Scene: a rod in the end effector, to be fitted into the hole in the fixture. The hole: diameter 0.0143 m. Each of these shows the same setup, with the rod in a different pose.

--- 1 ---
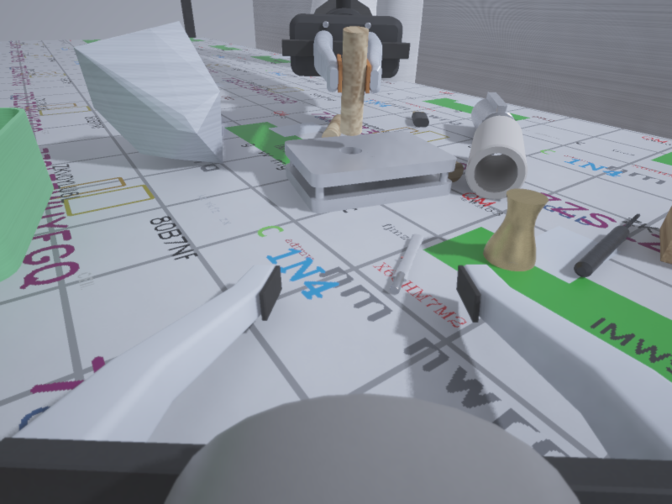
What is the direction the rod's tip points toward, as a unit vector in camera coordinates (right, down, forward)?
[-0.02, 0.74, 0.67]
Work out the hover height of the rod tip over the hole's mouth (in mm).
10 mm

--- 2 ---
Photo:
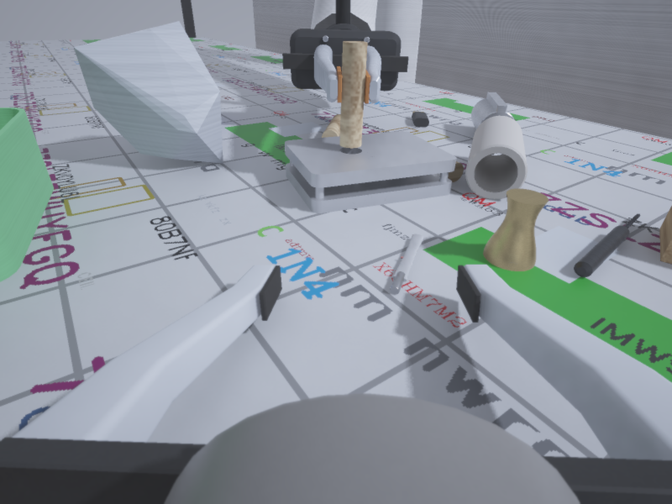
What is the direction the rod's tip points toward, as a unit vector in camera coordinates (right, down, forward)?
[-0.03, 0.85, 0.53]
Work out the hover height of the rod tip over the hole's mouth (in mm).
3 mm

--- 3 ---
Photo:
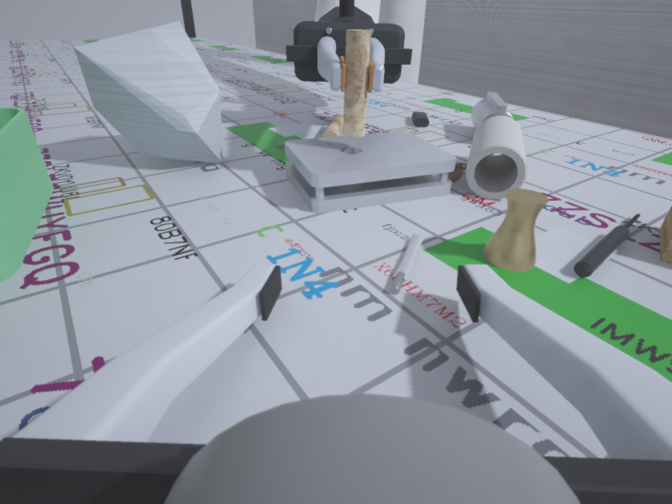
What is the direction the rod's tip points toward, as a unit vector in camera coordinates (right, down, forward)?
[-0.03, 0.85, 0.53]
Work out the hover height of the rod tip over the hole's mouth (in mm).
9 mm

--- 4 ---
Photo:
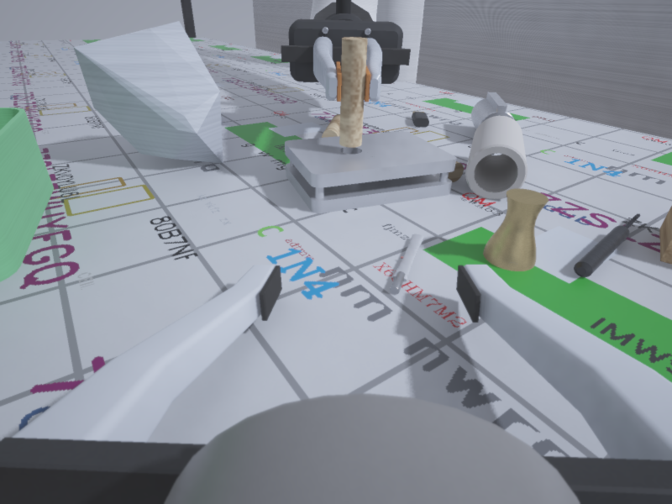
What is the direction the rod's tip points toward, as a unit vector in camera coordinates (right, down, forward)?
[-0.02, 0.83, 0.55]
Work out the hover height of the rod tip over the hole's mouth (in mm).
5 mm

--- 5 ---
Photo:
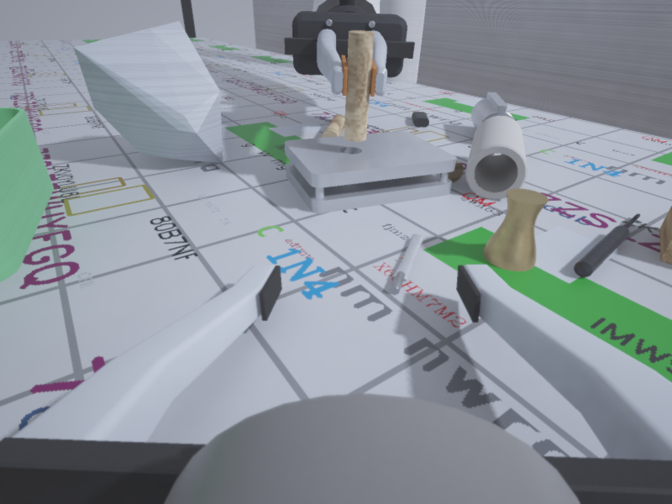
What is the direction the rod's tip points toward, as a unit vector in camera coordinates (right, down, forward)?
[-0.03, 0.82, 0.57]
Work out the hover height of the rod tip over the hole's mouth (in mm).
8 mm
